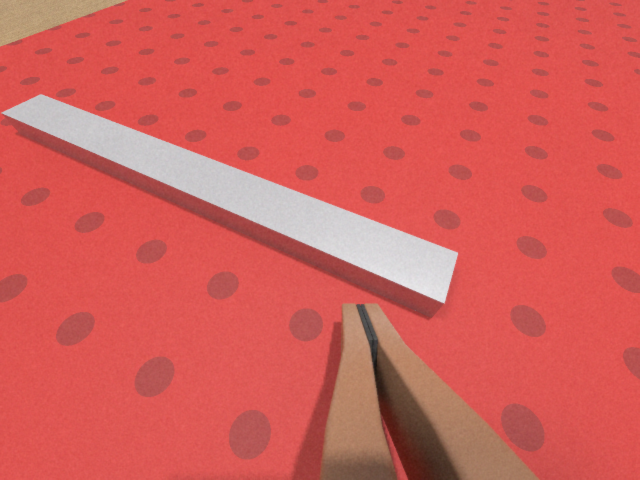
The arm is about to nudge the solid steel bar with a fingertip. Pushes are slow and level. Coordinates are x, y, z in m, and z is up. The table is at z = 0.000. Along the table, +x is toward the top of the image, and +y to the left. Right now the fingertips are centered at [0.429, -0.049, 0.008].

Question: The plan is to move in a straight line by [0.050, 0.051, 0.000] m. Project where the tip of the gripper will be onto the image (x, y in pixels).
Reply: [241, 223]

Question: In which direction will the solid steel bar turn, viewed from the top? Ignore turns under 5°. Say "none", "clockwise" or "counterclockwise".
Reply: none
